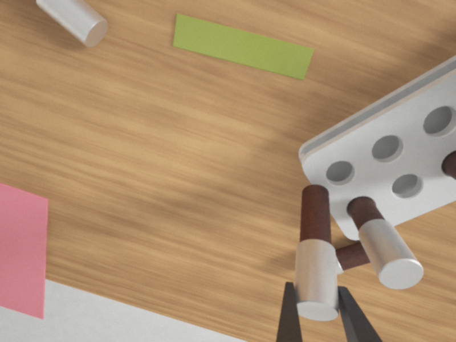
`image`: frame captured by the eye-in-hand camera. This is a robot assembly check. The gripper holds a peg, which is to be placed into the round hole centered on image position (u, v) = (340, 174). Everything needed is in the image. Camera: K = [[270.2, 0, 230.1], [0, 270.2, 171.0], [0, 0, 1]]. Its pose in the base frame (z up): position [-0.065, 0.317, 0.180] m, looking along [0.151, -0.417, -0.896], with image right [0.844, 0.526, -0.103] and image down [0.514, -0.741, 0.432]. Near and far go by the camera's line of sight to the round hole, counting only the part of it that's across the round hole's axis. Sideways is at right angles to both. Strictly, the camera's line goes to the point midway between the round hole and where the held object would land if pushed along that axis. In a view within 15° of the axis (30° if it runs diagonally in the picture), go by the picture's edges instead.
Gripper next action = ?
Swing the peg's rear end 14 deg right and 11 deg to the near side, pivoting on its tip. Shift the peg 18.4 mm right and 3.2 mm to the near side. Then guide it straight in.

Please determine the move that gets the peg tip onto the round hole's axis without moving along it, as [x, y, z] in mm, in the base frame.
[6.0, 17.7, 0.0]

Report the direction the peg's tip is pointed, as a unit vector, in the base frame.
[-0.04, 0.30, -0.95]

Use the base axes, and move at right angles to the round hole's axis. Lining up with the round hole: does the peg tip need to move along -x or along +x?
+x

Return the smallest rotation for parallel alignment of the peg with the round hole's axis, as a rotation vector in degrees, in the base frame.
[-18, -2, 0]
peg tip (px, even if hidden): (315, 192)
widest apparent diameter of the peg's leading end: 23 px
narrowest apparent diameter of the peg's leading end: 15 px
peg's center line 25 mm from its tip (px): (315, 223)
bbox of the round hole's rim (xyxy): [326, 161, 355, 186]
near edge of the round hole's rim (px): (335, 162)
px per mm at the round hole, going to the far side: 1.4
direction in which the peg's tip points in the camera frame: [0.22, -0.66, 0.72]
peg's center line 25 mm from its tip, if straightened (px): (323, 215)
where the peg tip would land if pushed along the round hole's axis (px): (314, 189)
